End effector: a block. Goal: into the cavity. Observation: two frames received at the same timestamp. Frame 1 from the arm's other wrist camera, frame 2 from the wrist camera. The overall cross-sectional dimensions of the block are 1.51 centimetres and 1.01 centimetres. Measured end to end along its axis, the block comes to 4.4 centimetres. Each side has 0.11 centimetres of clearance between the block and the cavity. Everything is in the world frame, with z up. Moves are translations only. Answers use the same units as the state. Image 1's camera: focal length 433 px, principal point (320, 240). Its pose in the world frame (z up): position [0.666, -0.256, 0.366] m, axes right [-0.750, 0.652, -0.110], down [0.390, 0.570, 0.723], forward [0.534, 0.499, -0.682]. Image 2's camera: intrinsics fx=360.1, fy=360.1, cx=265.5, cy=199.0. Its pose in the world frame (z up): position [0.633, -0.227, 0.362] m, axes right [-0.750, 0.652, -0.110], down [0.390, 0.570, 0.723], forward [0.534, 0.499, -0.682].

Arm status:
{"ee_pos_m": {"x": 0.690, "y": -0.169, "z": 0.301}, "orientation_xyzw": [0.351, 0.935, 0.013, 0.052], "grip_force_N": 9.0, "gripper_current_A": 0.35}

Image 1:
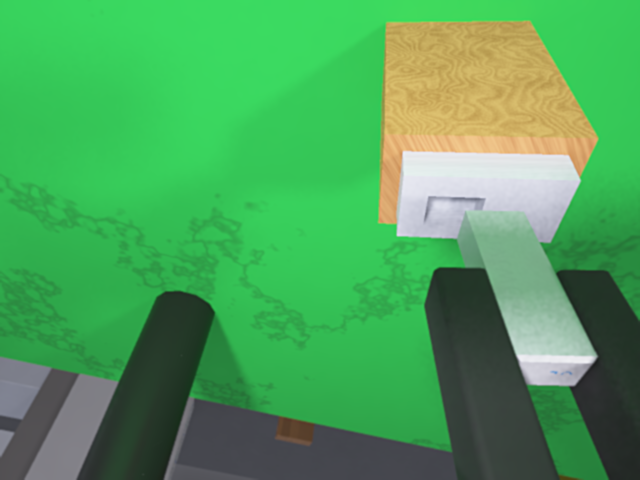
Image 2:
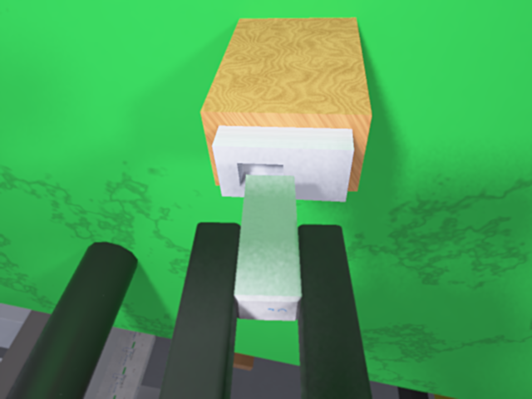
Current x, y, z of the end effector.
{"x": 0.690, "y": -0.169, "z": 0.301}

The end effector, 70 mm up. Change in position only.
{"x": 0.000, "y": 0.000, "z": 0.070}

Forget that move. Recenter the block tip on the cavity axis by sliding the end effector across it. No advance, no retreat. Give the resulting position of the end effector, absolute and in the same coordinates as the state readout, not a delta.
{"x": 0.701, "y": -0.164, "z": 0.301}
